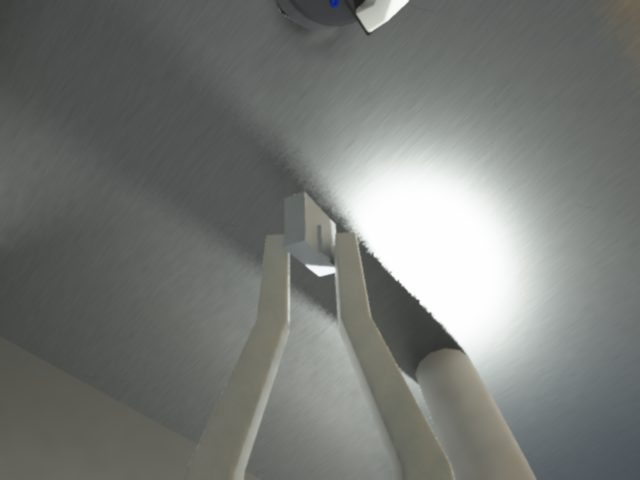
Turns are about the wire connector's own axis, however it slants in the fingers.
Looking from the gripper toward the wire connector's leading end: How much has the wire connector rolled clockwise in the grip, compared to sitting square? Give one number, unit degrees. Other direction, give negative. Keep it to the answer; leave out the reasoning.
-27.6
